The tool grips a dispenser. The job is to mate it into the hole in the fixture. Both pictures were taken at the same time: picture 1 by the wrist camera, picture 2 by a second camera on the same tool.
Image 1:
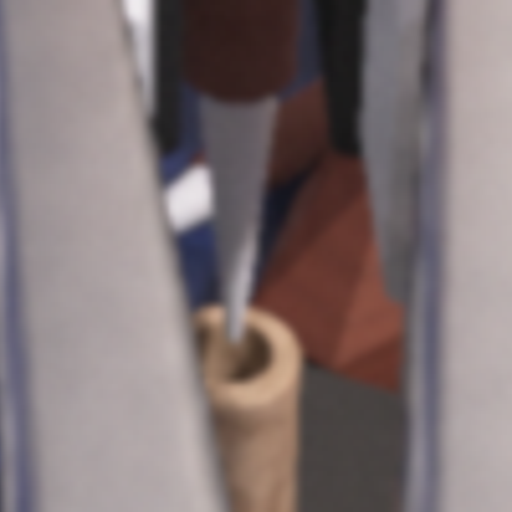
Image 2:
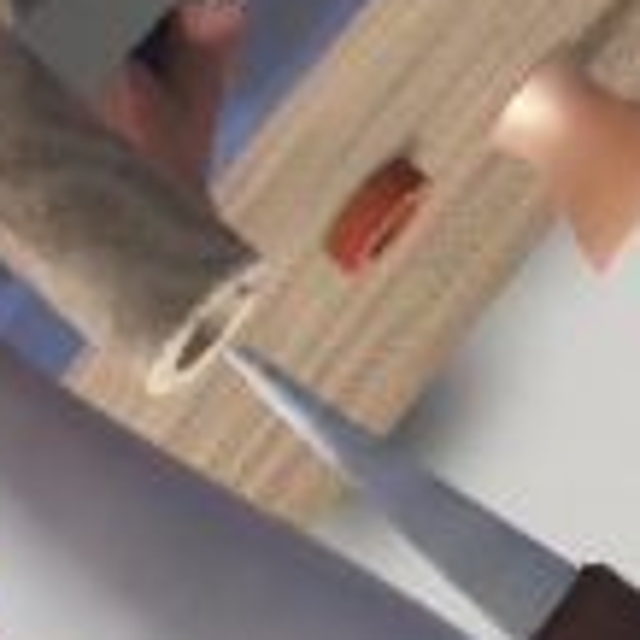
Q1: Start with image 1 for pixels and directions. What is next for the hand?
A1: It's lined up and straight, so guide it straight in.
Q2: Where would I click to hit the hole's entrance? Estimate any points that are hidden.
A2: [230, 352]
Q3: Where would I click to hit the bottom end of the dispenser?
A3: [233, 336]
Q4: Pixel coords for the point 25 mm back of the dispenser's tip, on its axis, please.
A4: [237, 89]
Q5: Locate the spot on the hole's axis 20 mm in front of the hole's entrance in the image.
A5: [233, 159]
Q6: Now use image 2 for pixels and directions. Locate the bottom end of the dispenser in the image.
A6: [229, 345]
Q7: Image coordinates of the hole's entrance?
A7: [211, 329]
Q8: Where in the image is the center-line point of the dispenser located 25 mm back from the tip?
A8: [534, 596]
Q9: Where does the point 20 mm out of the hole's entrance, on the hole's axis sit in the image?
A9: [454, 531]
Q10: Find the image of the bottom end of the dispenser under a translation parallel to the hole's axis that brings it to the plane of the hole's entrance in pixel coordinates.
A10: [211, 331]
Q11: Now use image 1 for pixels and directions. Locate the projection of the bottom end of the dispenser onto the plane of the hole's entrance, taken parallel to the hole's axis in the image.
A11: [233, 349]
